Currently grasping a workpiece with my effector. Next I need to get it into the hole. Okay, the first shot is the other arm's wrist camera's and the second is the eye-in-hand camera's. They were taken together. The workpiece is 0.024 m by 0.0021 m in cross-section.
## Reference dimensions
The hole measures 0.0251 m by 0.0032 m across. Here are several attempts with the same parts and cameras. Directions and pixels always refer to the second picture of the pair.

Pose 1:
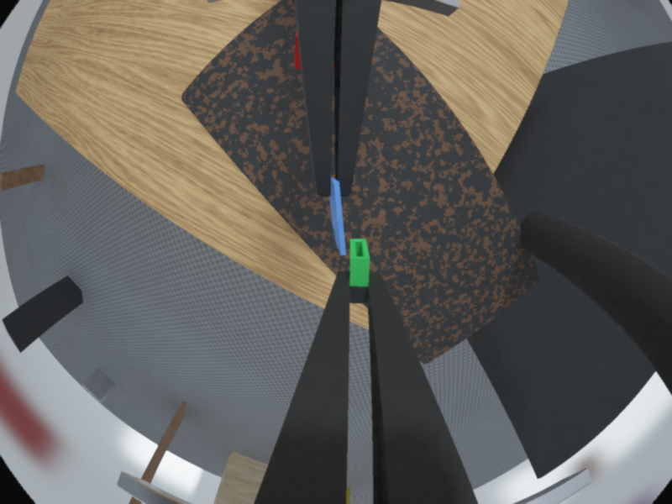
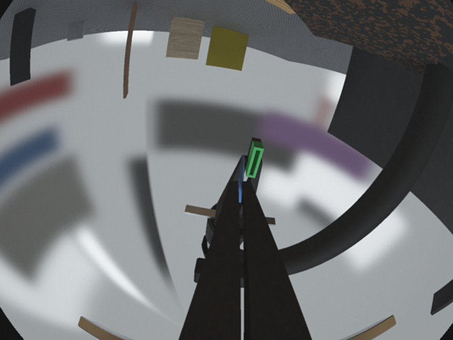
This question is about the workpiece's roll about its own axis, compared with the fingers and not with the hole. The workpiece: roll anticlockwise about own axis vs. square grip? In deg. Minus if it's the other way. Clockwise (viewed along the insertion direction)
1
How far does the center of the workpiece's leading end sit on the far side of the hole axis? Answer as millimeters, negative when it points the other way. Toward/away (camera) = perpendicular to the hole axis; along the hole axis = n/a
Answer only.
0.5
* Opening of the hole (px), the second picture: [254, 163]
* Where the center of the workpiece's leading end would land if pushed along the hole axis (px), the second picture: [243, 165]

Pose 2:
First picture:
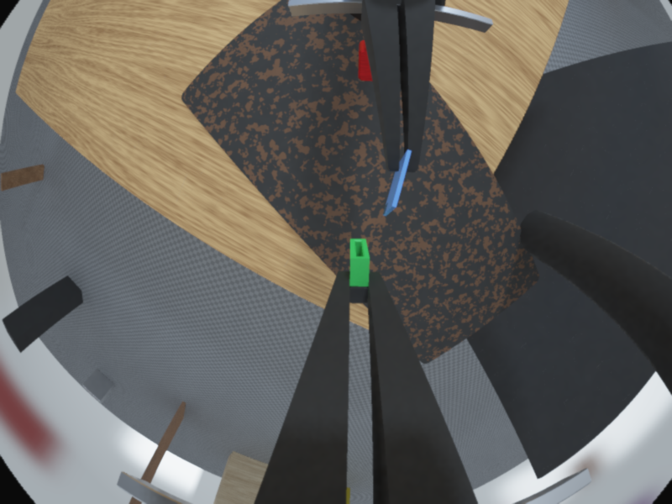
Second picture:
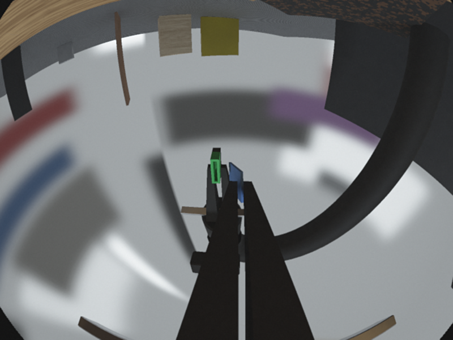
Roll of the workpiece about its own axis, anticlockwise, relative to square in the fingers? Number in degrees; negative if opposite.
3
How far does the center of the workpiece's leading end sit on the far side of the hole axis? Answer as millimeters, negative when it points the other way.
-11.7
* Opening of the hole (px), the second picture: [215, 172]
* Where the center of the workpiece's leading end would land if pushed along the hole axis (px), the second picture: [230, 164]

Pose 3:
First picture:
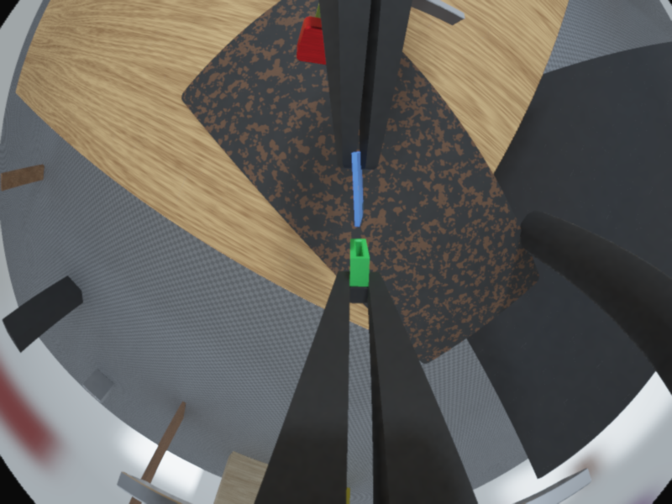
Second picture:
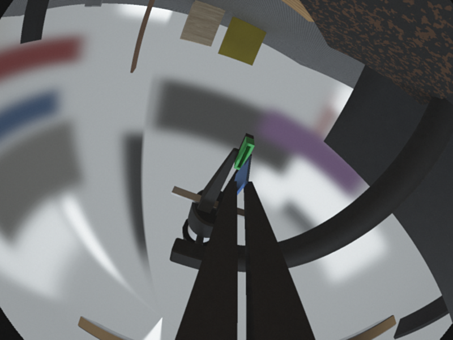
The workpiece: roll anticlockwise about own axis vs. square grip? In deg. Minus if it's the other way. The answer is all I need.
-27
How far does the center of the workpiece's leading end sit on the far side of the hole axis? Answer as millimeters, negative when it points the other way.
0.0
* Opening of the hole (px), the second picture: [243, 157]
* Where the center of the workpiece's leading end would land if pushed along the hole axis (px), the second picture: [243, 157]
